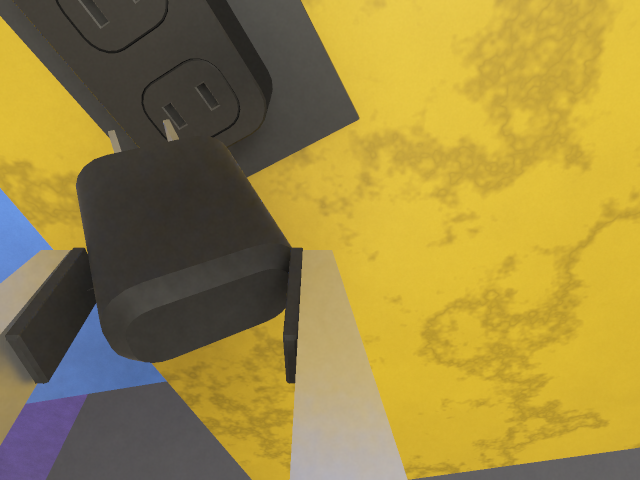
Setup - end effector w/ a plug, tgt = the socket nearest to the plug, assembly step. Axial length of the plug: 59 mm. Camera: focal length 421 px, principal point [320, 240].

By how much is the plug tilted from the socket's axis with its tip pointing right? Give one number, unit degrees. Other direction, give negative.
-27
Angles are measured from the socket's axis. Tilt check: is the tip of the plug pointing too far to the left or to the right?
left
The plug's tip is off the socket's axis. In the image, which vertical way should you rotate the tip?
Down
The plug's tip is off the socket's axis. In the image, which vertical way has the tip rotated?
Up
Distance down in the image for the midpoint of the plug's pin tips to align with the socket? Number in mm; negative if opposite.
3
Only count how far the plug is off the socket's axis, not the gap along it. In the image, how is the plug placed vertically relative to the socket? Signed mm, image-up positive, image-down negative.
+3 mm
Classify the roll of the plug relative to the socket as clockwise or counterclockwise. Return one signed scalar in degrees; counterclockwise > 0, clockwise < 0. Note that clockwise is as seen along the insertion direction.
-29
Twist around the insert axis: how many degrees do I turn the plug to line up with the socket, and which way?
29°, counterclockwise
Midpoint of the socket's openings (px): [191, 106]
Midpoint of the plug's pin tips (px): [142, 135]
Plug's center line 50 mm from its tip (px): [199, 275]
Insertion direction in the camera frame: [0.00, -0.60, 0.80]
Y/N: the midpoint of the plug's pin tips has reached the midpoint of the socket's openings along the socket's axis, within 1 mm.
No
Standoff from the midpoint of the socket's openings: 30 mm
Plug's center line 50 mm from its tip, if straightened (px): [30, 267]
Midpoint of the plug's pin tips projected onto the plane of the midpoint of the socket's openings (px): [175, 97]
